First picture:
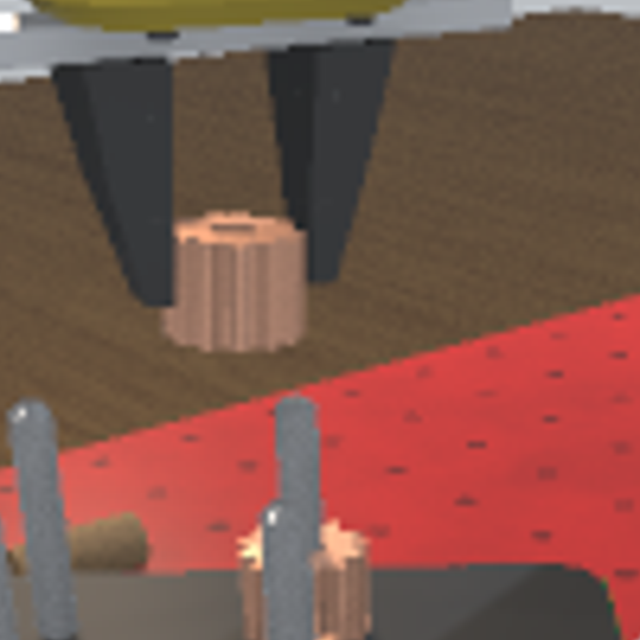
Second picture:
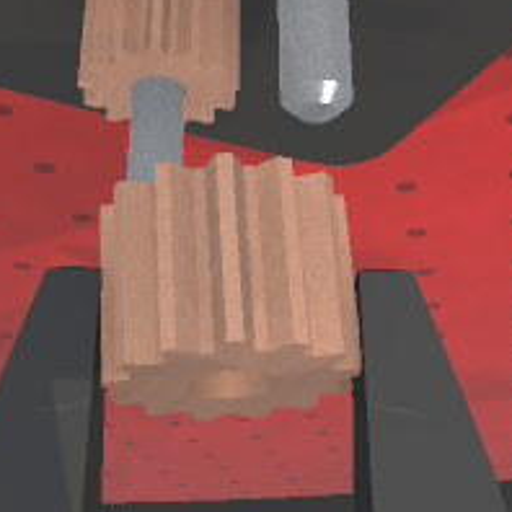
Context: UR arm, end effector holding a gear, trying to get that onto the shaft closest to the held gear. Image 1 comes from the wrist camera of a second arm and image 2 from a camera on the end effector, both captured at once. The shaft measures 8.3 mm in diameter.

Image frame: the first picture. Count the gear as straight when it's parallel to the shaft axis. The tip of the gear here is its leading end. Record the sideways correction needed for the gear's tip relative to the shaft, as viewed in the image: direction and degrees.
Right, 4°
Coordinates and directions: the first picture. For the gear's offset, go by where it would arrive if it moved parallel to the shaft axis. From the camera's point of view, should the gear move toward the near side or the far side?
Toward the far side.
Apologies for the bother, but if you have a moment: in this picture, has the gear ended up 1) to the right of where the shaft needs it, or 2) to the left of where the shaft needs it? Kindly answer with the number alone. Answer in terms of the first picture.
2
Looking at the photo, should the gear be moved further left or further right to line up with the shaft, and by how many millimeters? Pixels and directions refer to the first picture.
Further right, 10.9 mm
